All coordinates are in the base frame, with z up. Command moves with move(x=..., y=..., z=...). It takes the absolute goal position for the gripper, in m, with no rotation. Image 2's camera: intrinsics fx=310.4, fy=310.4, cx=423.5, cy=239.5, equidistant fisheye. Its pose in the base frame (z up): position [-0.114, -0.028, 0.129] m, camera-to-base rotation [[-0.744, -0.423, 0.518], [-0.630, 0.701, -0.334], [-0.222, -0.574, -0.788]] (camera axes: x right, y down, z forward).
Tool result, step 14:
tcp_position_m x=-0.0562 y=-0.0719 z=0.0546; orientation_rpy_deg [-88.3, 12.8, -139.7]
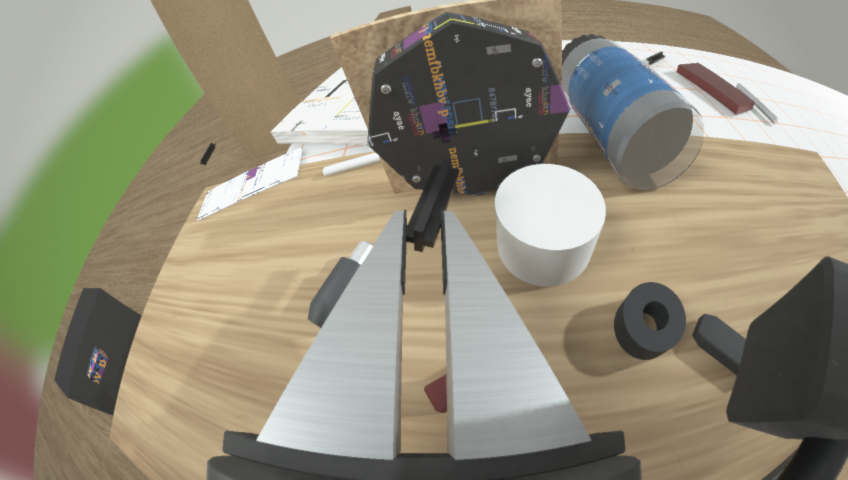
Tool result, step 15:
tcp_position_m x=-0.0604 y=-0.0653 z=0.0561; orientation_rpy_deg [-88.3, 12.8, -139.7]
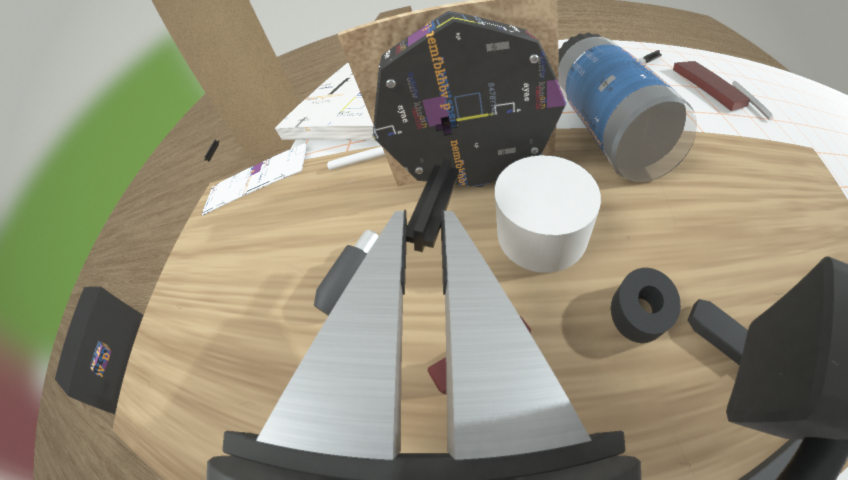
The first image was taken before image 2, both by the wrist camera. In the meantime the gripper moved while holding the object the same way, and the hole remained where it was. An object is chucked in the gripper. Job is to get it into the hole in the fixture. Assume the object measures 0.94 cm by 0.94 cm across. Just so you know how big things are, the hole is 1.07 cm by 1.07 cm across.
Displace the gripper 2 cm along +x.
move(x=-0.0404, y=-0.0653, z=0.0561)
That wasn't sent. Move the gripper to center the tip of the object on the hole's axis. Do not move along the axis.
move(x=-0.0624, y=-0.0672, z=0.0515)
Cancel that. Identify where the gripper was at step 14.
x=-0.0562 y=-0.0719 z=0.0546
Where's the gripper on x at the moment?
-0.0604 m
